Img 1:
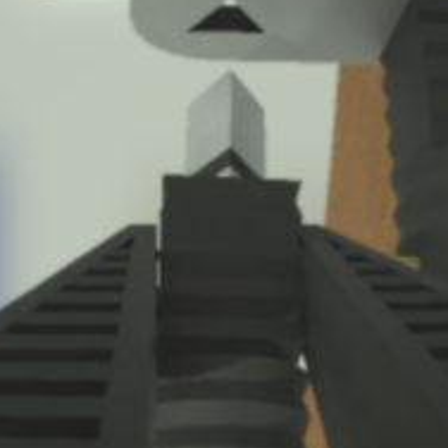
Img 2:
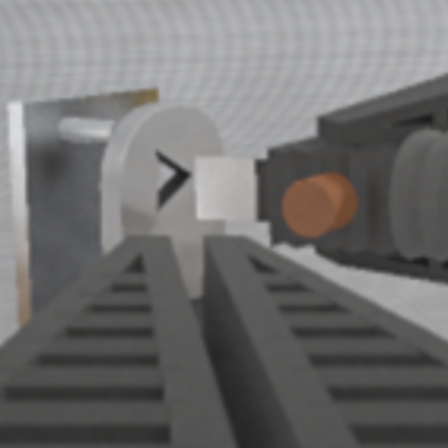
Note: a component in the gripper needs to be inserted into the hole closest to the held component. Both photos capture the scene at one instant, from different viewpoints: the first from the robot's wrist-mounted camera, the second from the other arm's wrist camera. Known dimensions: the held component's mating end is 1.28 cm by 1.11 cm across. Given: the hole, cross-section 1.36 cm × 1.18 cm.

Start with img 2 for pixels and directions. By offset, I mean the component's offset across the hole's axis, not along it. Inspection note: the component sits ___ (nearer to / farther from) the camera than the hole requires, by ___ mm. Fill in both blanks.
Nearer to, 2.1 mm

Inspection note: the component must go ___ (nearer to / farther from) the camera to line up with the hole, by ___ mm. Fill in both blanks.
Farther from, 2.1 mm

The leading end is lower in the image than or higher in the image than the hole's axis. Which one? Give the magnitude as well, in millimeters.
lower, 0.3 mm

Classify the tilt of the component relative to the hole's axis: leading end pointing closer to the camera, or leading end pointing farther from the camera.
closer

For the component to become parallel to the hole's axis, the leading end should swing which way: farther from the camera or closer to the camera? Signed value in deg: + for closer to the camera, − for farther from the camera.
-8.9

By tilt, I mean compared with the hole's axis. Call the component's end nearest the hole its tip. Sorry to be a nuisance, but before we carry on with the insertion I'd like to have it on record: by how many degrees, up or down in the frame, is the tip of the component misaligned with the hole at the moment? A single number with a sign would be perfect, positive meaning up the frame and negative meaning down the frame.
-4.5°

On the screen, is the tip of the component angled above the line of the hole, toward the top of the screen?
No
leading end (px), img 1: [227, 93]
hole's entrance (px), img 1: [227, 21]
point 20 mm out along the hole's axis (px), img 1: [230, 134]
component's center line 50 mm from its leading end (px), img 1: [222, 401]
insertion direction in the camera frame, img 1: [0.00, -0.98, 0.22]
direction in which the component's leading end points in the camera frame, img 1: [0.04, -0.93, 0.38]
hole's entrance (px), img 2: [169, 179]
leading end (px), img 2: [205, 185]
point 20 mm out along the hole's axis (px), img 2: [240, 188]
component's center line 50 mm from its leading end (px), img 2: [434, 194]
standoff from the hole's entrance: 12.1 mm
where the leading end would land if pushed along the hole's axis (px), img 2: [162, 179]
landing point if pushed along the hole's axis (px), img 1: [225, 27]

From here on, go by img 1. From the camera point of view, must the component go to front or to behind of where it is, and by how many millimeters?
To front, 2.1 mm

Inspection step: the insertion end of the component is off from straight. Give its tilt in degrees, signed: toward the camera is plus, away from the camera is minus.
-9.9°

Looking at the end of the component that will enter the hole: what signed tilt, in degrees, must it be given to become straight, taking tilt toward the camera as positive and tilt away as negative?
9.9°
